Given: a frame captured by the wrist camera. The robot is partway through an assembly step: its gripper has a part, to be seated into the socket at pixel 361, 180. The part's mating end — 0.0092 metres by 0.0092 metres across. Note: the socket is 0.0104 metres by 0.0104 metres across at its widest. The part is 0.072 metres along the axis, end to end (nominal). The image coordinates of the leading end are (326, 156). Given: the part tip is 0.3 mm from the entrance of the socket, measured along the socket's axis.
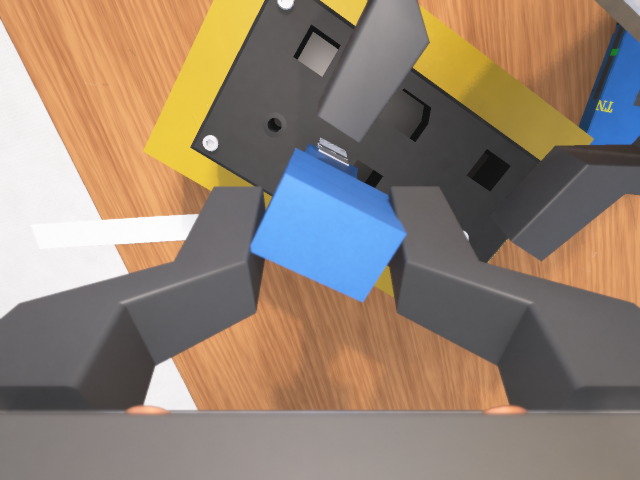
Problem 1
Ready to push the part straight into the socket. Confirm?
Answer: Not yet. Twist the part 5.2 deg clockwise, as seen from its back end. Shift the part 11.8 mm to the right and 8.2 mm toward the bottom of the picture. Then slide it straight in.
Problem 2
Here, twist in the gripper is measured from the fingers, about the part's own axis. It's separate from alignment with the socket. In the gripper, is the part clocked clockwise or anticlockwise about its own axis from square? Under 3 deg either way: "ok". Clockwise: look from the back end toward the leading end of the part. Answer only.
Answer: Clockwise
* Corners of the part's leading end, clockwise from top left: (320, 138), (344, 150), (332, 174), (308, 162)
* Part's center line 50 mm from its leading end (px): (326, 202)
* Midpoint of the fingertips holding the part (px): (326, 213)
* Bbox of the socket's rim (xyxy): [340, 159, 383, 201]
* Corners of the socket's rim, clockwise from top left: (357, 159), (383, 176), (365, 201), (340, 185)
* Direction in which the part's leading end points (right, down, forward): [0.00, -0.38, 0.92]
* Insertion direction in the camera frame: [0.00, -0.36, 0.93]
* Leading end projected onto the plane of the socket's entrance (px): (326, 156)
